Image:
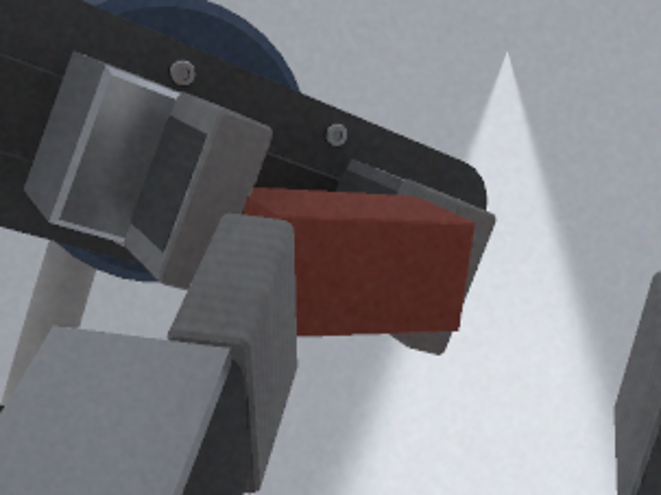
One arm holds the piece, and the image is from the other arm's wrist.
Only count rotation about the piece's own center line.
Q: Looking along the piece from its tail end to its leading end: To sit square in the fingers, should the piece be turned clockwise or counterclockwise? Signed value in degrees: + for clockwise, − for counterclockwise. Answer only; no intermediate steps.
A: -15

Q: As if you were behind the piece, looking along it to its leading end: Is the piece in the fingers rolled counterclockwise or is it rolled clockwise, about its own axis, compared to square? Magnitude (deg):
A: 15 degrees clockwise
